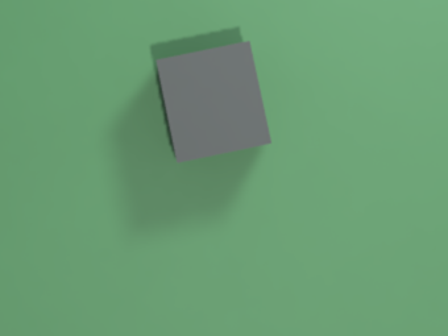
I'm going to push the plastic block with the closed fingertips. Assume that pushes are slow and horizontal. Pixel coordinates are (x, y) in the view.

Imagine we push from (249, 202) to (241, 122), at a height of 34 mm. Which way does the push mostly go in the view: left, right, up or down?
up

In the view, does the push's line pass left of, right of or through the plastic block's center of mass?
Right of it

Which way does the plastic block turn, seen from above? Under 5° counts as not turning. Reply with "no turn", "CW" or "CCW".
CCW
